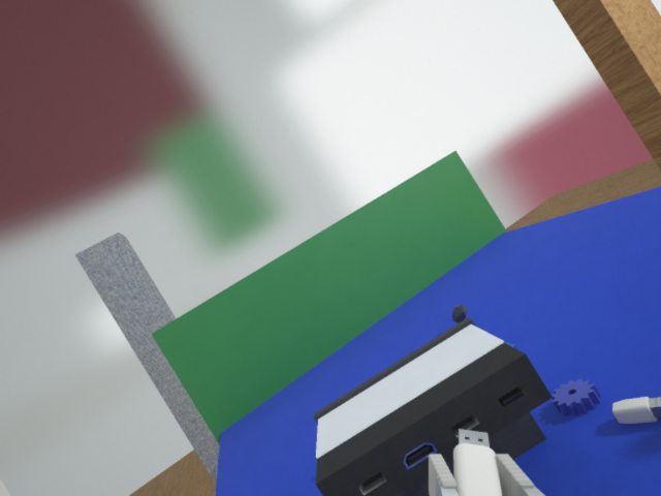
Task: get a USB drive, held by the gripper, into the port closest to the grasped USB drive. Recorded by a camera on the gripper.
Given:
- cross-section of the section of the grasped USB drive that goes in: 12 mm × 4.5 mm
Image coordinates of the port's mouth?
(465, 425)
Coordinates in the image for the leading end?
(472, 435)
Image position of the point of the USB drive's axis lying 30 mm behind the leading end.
(477, 488)
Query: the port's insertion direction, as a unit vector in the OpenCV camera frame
[0.01, 0.01, 1.00]
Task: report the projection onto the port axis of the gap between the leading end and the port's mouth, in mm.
9.6 mm
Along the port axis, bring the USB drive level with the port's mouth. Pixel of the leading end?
(465, 425)
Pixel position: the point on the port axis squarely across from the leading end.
(472, 435)
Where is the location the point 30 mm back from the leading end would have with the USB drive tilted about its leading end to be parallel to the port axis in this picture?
(502, 472)
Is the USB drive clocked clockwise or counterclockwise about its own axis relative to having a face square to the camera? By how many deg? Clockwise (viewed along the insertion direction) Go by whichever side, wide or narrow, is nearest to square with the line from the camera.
Clockwise, 5.9°
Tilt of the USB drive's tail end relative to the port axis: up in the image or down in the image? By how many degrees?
Down, 13.7°
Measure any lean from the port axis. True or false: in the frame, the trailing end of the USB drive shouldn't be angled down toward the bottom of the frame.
True
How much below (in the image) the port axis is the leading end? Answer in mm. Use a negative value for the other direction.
0.0
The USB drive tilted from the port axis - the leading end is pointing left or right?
Right
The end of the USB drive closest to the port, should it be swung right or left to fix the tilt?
It should be swung left.
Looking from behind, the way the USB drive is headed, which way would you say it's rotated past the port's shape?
Clockwise.
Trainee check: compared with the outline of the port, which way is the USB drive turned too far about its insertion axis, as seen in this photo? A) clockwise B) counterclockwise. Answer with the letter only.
A
